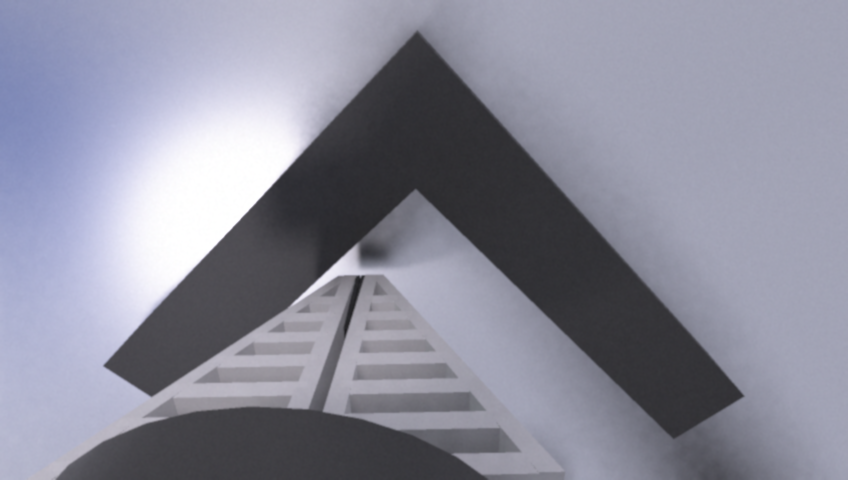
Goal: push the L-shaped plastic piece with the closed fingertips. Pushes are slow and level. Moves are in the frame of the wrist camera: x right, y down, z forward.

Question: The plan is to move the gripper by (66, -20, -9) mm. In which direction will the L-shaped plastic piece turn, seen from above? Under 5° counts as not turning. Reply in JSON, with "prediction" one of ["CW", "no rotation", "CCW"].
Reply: {"prediction": "no rotation"}

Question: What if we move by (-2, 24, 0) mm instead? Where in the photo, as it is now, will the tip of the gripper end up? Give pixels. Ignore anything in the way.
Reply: (354, 373)

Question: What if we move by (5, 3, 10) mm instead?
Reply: (384, 293)

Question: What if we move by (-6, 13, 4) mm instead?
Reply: (342, 329)

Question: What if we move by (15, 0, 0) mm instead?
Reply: (414, 284)

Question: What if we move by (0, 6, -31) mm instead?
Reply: (343, 328)
